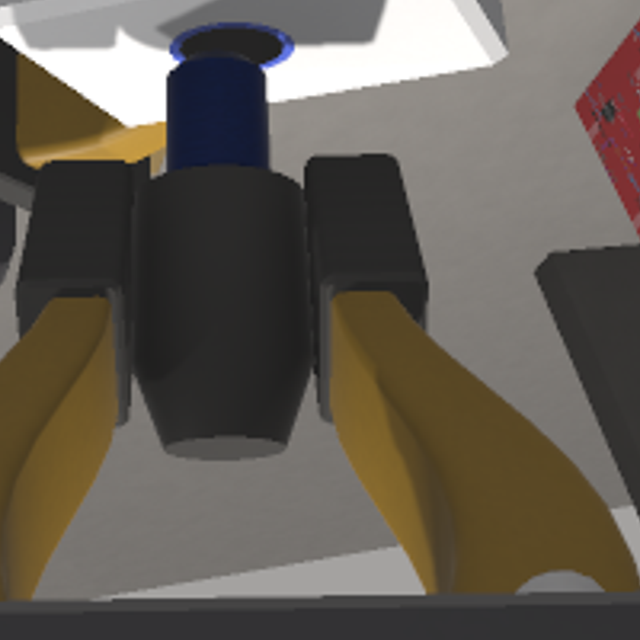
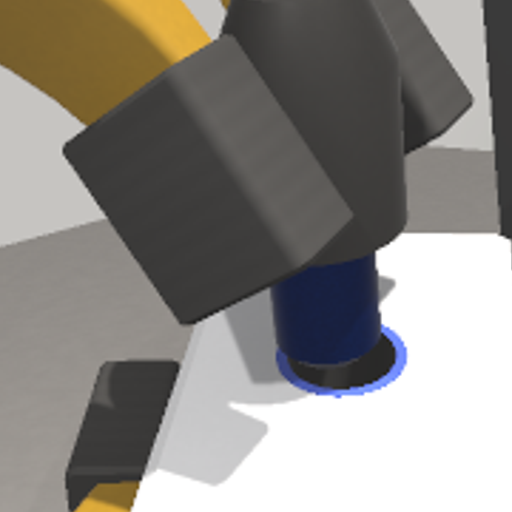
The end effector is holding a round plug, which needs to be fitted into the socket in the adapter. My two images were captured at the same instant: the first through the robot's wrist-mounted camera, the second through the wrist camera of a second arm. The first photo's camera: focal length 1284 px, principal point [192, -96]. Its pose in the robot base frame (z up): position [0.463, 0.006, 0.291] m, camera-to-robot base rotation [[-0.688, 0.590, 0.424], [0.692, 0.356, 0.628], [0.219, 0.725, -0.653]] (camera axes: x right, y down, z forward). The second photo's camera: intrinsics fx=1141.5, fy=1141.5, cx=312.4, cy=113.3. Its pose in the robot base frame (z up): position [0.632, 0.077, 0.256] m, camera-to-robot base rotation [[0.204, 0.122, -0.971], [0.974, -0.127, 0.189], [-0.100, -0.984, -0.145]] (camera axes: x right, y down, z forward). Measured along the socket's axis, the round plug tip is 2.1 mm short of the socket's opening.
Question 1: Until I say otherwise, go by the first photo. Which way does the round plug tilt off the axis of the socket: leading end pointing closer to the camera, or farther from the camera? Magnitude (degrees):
farther, 3.0 degrees
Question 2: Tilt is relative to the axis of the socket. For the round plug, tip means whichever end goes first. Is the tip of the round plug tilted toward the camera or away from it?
away
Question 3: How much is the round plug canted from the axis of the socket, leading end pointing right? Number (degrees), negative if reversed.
-0.3
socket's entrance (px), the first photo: [231, 48]
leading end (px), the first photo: [215, 66]
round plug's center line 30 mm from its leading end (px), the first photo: [223, 367]
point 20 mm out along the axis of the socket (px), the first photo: [236, 240]
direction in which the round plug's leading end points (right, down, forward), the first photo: [-0.01, -0.84, 0.55]
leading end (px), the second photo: [329, 346]
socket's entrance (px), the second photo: [341, 354]
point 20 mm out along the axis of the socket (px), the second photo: [336, 176]
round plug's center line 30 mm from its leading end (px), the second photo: [303, 57]
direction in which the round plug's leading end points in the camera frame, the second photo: [0.08, 0.92, 0.39]
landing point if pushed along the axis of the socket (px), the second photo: [330, 363]
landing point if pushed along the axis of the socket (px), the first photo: [215, 47]
